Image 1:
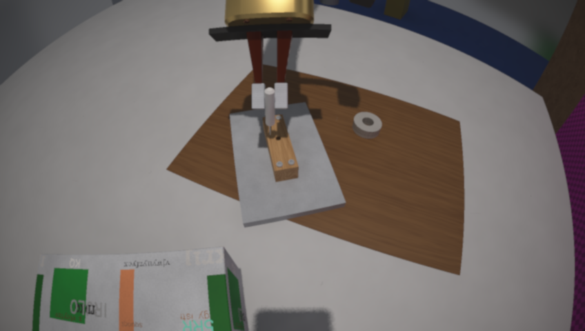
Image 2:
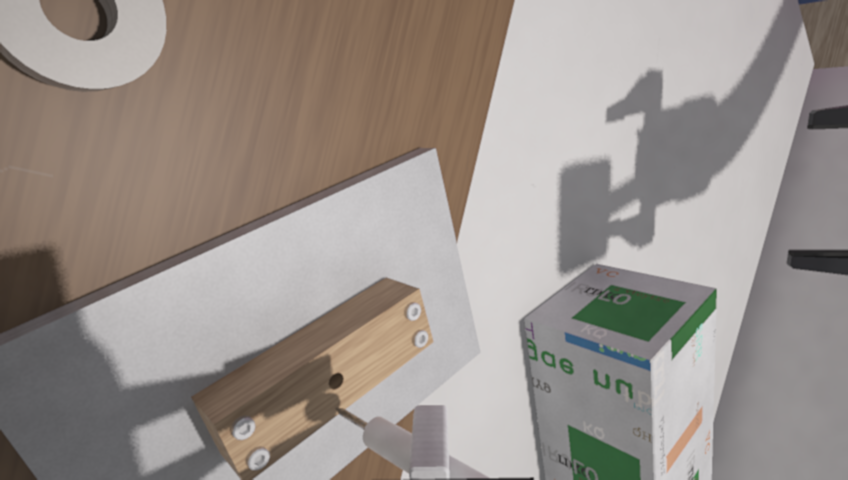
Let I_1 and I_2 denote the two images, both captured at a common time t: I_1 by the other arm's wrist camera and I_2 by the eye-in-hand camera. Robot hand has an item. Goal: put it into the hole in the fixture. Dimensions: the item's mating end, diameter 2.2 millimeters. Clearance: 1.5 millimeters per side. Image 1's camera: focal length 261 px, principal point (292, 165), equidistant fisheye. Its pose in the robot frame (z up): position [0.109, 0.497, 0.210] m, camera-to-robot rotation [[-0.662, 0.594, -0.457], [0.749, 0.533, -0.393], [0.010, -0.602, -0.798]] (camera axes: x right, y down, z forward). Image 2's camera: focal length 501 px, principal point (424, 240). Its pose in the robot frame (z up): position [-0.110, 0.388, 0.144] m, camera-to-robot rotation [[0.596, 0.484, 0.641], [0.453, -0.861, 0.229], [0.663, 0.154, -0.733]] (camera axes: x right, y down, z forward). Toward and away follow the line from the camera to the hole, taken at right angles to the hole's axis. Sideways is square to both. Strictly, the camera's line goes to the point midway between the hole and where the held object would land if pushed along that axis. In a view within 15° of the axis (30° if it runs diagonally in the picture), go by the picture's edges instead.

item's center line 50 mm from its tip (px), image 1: (269, 96)
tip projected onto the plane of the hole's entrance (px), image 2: (333, 406)
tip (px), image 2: (335, 407)
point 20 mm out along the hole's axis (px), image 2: (376, 408)
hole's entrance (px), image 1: (278, 138)
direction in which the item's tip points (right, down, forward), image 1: [-0.05, 0.56, 0.83]
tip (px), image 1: (270, 136)
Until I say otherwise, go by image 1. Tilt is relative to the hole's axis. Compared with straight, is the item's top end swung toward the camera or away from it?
The top end is swung toward the camera.
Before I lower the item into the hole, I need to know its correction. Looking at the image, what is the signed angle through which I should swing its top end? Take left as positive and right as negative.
2°
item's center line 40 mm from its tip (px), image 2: (432, 466)
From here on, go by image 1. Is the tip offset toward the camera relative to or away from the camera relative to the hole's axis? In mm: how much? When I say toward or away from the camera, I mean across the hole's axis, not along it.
away, 2.6 mm
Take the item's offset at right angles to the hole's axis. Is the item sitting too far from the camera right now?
Yes
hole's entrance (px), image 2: (336, 381)
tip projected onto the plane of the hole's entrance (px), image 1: (270, 136)
